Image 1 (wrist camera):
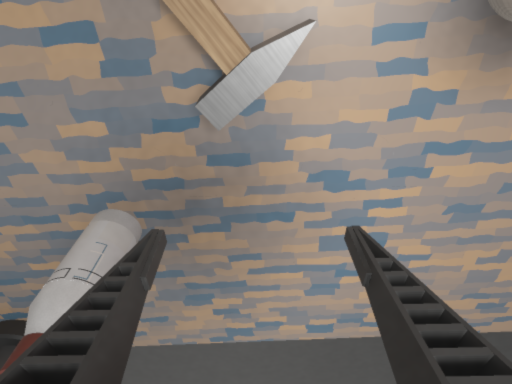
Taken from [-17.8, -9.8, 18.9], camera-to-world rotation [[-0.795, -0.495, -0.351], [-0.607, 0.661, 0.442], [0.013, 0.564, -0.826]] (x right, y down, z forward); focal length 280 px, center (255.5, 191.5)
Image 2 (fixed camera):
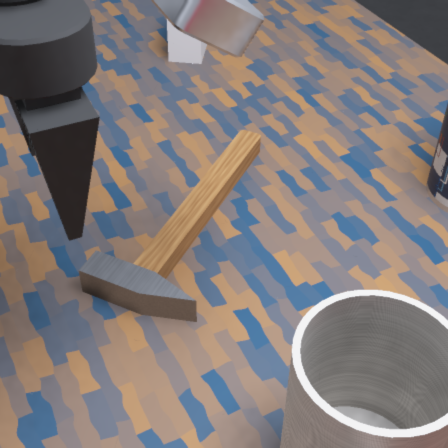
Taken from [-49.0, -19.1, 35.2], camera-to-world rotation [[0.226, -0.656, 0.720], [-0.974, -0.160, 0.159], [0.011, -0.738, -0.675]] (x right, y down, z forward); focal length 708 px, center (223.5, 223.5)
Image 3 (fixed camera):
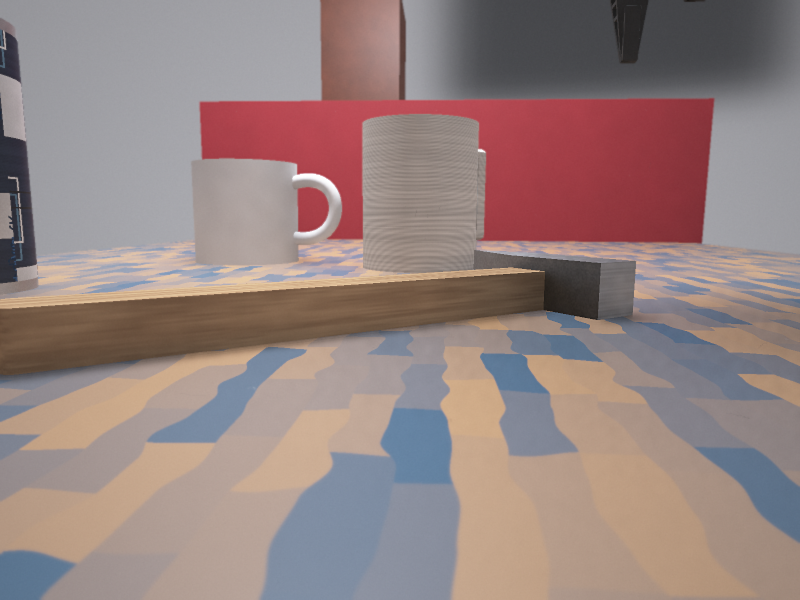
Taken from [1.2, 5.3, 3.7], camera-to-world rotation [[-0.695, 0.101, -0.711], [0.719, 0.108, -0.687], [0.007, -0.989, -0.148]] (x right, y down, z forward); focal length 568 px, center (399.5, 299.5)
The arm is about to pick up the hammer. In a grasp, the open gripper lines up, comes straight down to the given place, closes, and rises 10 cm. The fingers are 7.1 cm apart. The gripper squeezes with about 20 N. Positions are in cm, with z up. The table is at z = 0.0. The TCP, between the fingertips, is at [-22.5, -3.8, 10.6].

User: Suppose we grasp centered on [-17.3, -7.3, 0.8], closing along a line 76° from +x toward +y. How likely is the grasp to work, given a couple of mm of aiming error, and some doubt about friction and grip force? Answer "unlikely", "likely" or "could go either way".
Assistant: likely
